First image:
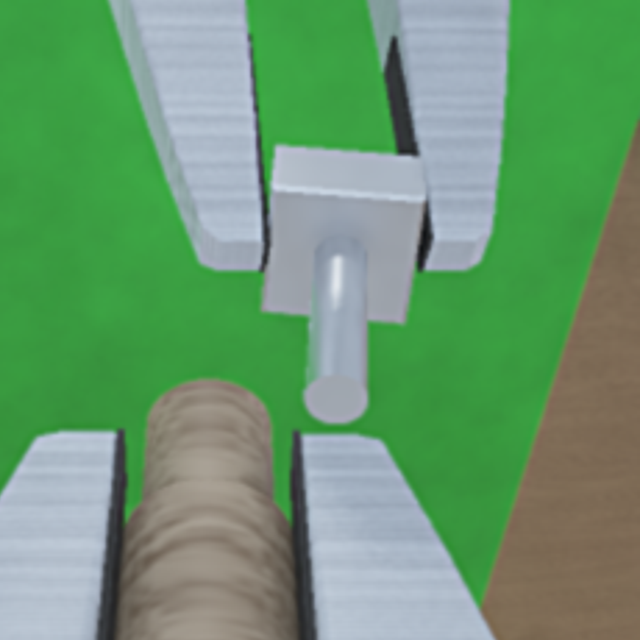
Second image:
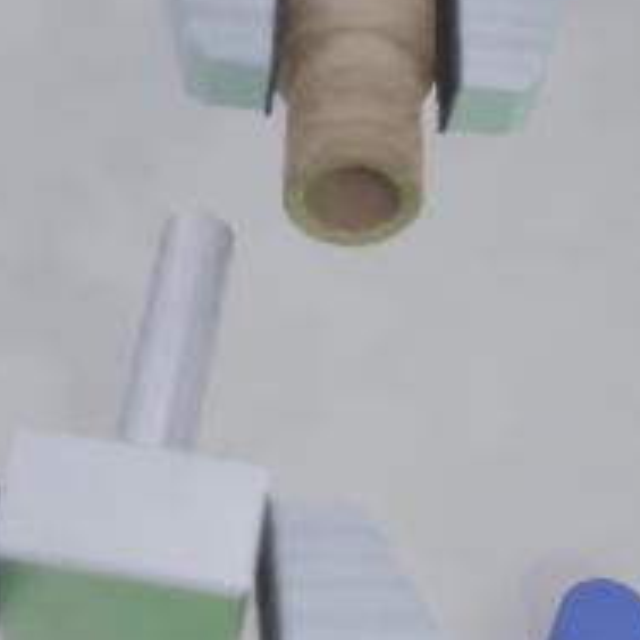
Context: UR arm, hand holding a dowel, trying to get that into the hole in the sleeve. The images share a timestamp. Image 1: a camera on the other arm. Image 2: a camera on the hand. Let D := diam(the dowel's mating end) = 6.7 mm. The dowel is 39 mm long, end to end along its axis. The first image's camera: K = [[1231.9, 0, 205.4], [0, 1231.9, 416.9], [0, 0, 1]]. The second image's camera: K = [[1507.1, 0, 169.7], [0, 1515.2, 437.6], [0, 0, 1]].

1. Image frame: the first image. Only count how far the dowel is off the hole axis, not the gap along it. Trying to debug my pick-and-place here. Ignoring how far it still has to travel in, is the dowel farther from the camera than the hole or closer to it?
Farther

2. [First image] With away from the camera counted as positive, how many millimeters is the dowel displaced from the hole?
1.7 mm

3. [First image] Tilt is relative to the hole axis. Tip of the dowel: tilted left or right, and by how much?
Left by 5.3°

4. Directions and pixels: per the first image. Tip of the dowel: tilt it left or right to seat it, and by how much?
Right by 5.3°

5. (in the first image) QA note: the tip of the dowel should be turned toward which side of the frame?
Right

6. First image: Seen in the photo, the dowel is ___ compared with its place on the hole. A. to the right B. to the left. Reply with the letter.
A
